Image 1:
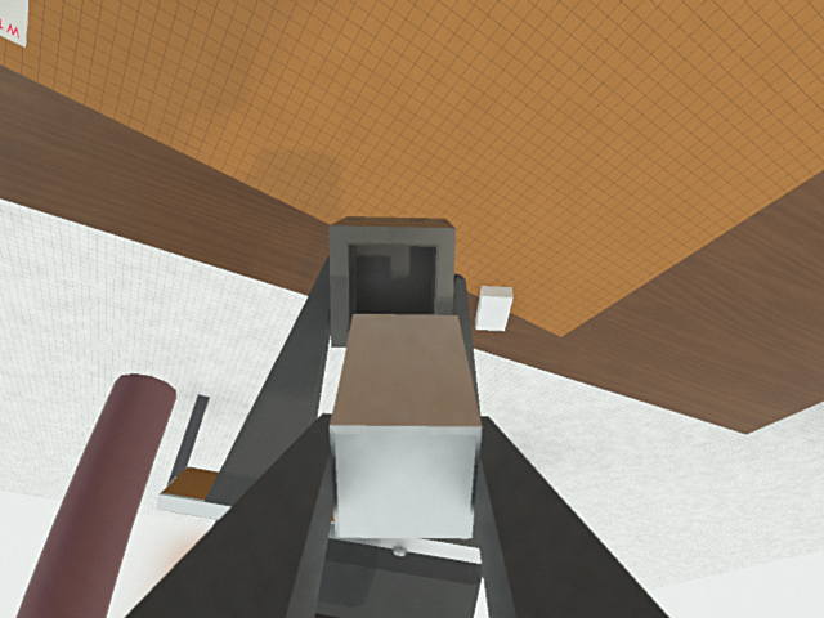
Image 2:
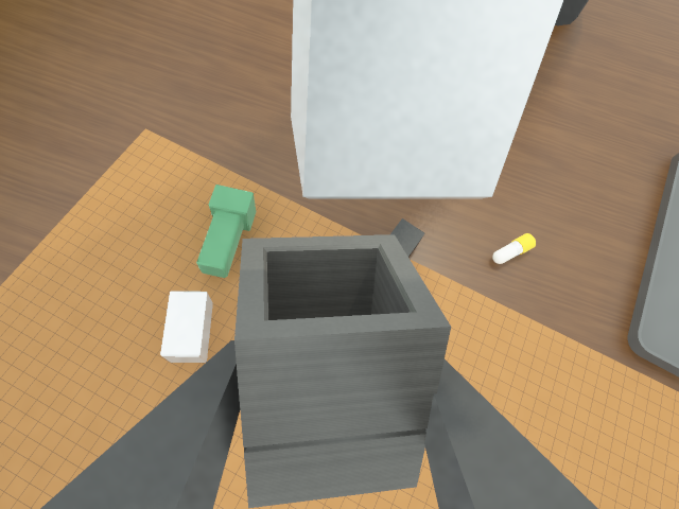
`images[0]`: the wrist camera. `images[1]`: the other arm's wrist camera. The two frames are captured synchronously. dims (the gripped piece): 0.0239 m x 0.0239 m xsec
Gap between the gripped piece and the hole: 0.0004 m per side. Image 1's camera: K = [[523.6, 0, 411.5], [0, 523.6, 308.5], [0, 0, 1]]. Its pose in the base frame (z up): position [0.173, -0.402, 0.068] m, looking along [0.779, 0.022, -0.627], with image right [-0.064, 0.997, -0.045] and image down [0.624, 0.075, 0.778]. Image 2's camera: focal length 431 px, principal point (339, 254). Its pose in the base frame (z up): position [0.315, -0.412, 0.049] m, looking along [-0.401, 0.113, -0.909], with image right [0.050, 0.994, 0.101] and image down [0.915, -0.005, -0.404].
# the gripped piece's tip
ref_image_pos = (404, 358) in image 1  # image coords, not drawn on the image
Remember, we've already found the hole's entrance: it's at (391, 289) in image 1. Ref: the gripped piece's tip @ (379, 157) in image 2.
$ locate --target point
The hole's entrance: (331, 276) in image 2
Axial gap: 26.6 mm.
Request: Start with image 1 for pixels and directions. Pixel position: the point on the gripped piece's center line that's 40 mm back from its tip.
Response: (404, 475)
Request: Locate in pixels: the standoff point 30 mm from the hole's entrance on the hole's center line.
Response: (387, 315)
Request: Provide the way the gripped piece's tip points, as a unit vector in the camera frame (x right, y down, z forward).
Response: [-0.01, -0.41, 0.91]
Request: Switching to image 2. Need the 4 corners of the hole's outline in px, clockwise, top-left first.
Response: (266, 248), (378, 245), (411, 309), (268, 317)
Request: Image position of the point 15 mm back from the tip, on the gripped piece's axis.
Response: (397, 45)
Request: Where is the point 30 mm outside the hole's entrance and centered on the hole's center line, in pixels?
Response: (339, 117)
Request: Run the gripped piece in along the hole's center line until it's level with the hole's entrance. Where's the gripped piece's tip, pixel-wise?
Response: (364, 309)
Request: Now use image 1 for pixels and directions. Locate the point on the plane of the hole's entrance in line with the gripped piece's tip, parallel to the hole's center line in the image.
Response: (405, 328)
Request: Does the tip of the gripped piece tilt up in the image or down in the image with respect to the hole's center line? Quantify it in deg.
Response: up, 11 deg
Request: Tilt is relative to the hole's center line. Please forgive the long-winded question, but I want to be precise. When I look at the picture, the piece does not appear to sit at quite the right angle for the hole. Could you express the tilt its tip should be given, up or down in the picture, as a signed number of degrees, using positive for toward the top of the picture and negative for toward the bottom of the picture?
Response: -11°
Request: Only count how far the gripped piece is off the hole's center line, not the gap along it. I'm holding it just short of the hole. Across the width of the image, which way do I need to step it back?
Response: To the left.
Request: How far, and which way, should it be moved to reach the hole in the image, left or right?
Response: 4 mm left
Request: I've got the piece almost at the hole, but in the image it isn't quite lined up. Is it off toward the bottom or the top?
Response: bottom
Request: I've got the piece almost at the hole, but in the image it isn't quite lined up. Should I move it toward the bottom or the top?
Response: top
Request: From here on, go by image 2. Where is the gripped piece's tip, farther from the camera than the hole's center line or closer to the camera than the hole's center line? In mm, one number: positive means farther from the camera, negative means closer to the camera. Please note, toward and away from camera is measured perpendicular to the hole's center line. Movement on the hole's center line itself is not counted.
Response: -10
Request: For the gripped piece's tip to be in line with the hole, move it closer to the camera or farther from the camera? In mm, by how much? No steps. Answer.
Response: farther, 10 mm
